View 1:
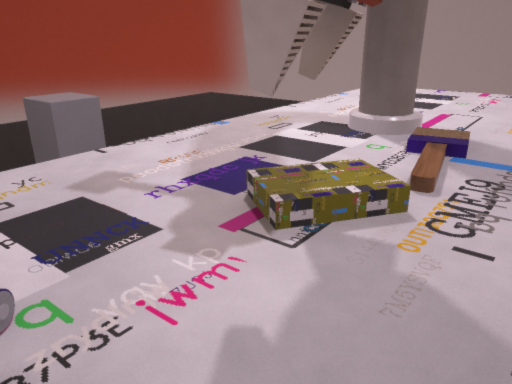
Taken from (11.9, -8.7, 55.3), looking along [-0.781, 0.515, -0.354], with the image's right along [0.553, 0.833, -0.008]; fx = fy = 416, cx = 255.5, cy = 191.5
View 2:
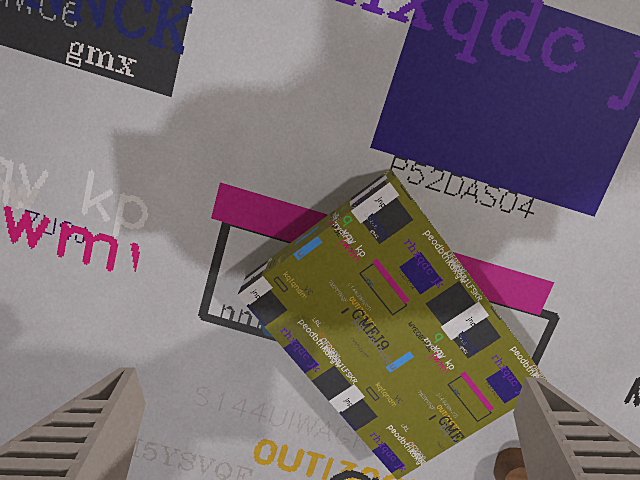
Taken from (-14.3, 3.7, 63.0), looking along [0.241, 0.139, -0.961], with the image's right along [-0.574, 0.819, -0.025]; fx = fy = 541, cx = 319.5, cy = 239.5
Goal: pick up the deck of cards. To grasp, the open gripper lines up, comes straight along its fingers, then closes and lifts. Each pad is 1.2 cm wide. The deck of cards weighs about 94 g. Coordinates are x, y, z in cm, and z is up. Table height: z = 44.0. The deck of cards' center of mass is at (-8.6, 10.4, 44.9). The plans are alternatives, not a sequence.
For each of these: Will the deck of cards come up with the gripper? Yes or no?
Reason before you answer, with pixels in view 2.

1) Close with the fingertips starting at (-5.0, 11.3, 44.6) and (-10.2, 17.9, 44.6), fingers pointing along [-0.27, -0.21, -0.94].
Open fingertips: (354, 405) and (574, 397)
Their height above the table: 0.6 cm
Way in: a finger hits the deck of cards at (355, 429).
Answer: No

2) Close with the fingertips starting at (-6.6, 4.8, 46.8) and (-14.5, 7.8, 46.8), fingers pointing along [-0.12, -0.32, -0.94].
Open fingertips: (225, 306) and (449, 161)
Their height above the table: 2.8 cm
Way in: clear.
Between the pads: nothing. They close 0.7 cm short of it.
Answer: No

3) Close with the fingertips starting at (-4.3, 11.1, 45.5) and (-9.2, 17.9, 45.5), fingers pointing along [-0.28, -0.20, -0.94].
Open fingertips: (339, 429) and (565, 430)
Their height above the table: 1.5 cm
Way in: clear.
The fingers overlap it by 0.7 cm from their tips.
They meet a corner or a slope.
That's too steep for friction to hold.
Answer: No

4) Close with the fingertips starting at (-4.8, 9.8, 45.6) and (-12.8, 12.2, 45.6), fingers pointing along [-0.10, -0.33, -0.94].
Open fingertips: (319, 405) and (514, 273)
Their height above the table: 1.6 cm
Way in: clear.
The fingers overlap it by 0.5 cm from their tips.
Width at the pads: 6.6 cm
Once gripped, the pads press on it head-on.
Weight: about 94 g
Center of mass: (394, 329)
The pads can hold that.
Answer: Yes

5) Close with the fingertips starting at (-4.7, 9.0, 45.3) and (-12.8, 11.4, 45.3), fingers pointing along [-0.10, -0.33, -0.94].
Open fingertips: (300, 389) and (491, 257)
Their height above the table: 1.3 cm
Way in: clear.
The fingers overlap it by 0.8 cm from their tips.
Width at the pads: 6.6 cm
Once gripped, the pads press on it head-on.
Weight: about 94 g
Center of mass: (394, 329)
The pads can hold that.
Answer: Yes
